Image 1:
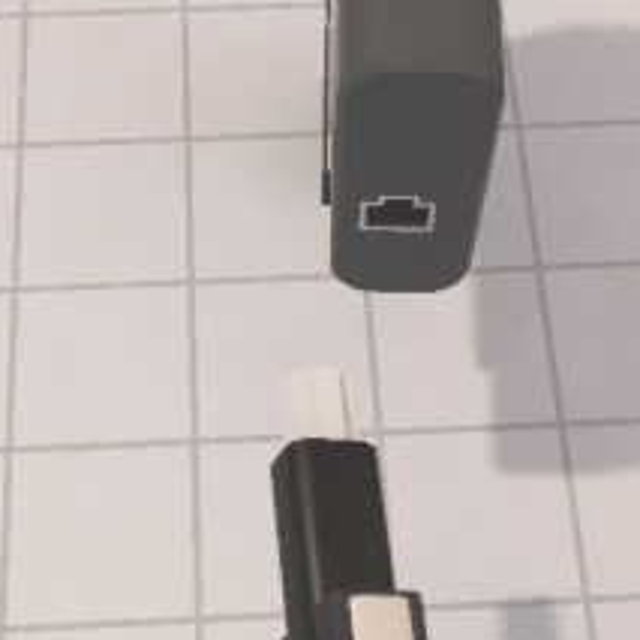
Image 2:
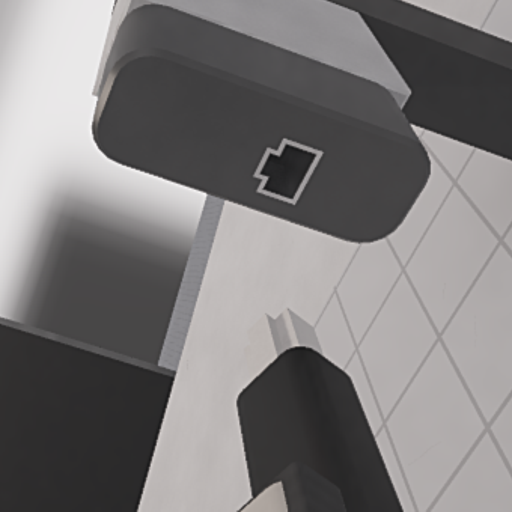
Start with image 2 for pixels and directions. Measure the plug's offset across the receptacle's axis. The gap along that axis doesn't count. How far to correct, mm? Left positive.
-8.8 mm
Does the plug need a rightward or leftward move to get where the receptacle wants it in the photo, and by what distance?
Rightward, 8.8 mm
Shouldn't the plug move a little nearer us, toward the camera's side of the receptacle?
Yes
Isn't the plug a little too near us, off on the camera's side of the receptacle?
No
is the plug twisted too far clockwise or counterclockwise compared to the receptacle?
clockwise
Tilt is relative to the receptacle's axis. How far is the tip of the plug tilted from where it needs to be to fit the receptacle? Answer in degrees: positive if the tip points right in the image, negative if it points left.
-4°
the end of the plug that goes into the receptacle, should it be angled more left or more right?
right
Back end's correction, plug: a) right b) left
b
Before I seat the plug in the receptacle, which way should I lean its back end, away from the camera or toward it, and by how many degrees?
Away from the camera, by 6 degrees.
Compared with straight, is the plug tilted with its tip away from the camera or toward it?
It's tilted with its tip away from the camera.
